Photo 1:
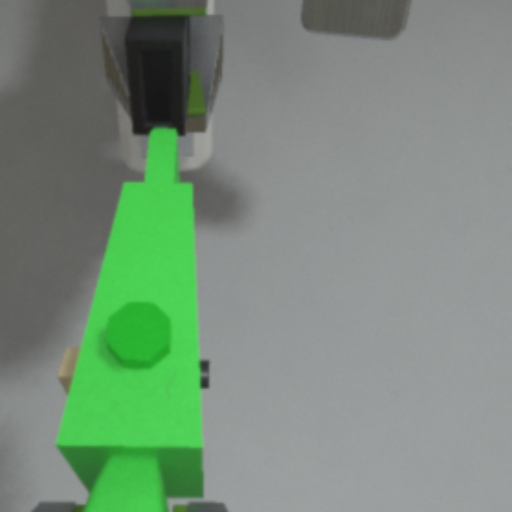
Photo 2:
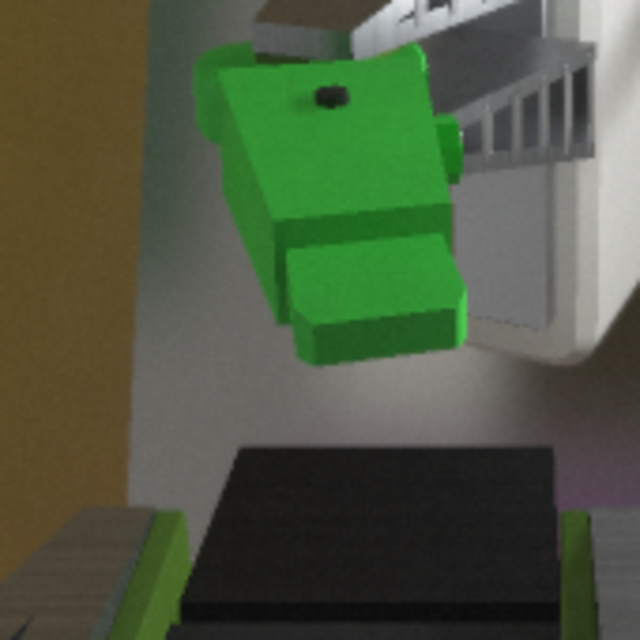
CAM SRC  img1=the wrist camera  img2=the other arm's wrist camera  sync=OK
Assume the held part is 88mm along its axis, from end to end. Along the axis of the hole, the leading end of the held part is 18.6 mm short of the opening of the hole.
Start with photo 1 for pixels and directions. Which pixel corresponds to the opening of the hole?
[156, 90]
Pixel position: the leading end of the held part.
[166, 152]
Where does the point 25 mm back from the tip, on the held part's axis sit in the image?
[157, 269]
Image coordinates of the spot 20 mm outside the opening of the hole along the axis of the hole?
[146, 142]
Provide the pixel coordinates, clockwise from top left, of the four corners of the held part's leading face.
[153, 128], [175, 128], [178, 174], [158, 174]
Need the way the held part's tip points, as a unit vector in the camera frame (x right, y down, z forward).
[0.01, -0.82, 0.58]
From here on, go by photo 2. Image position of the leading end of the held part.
[386, 337]
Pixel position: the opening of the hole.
[399, 516]
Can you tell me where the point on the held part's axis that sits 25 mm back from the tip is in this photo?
[351, 219]
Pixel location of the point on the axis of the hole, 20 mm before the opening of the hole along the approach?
[423, 365]
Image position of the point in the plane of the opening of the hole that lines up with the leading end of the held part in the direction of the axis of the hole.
[356, 472]
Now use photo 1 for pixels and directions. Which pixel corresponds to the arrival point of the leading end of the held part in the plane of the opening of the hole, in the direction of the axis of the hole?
[173, 104]
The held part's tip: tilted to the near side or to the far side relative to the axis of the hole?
Near side
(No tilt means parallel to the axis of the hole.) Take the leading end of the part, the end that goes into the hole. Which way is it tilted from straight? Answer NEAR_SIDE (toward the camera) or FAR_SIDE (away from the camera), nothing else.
NEAR_SIDE
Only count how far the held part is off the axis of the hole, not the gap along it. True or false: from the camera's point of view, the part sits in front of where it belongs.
False
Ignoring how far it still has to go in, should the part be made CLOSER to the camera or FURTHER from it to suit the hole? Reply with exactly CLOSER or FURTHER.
CLOSER
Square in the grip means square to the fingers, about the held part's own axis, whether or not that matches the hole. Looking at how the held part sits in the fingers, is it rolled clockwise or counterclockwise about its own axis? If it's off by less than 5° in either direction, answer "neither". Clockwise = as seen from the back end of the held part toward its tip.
neither
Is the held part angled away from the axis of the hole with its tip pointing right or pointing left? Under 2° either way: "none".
Left
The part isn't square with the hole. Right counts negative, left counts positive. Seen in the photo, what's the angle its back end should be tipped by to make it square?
3°
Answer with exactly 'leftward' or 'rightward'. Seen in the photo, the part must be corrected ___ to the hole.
leftward
